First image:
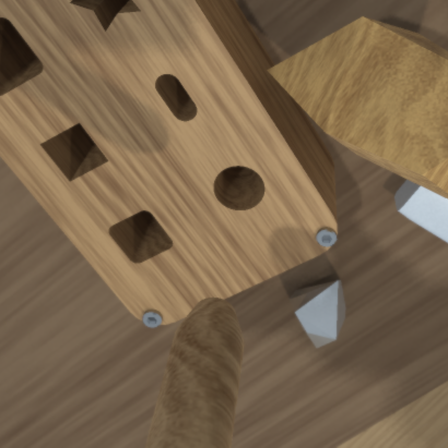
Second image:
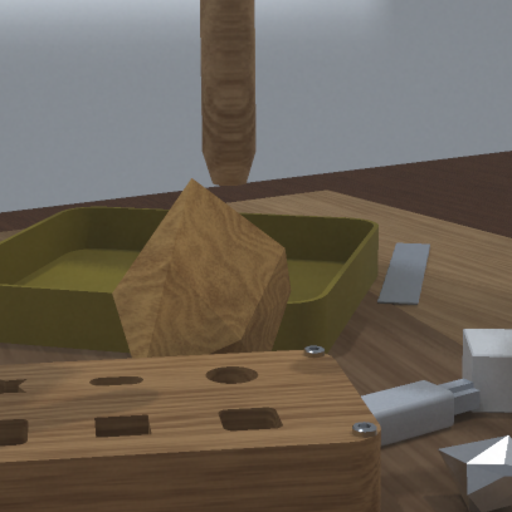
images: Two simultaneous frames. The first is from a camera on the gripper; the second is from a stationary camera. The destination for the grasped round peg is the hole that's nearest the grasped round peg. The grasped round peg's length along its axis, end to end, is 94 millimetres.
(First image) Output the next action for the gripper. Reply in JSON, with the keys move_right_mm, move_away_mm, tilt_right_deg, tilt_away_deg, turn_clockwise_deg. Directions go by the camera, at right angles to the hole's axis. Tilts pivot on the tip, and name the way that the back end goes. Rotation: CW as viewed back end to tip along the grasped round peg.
{"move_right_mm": 0.0, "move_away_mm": -0.1, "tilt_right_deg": 0, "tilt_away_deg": 0, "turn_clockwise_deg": 0}

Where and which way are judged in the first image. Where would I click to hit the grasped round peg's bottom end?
[214, 314]

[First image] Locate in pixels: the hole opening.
[239, 188]

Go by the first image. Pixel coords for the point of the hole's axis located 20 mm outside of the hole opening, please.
[232, 223]

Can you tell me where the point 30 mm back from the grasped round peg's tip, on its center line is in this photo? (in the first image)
[194, 415]

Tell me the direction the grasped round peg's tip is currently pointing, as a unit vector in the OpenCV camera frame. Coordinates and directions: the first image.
[0.00, -0.42, 0.91]

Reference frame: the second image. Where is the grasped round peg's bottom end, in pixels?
[229, 182]

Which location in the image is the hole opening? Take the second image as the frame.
[231, 374]

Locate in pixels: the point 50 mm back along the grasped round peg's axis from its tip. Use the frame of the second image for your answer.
[227, 10]

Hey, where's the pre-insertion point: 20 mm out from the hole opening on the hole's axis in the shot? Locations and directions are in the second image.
[231, 310]

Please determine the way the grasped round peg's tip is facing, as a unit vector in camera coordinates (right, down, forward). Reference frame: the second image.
[0.02, 0.98, 0.18]

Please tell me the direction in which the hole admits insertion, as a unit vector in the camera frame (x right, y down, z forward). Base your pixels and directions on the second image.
[0.02, 0.98, 0.18]

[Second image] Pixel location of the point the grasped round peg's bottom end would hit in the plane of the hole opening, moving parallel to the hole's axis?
[231, 375]

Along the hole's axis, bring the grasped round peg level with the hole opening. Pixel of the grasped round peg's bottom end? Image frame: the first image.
[239, 188]
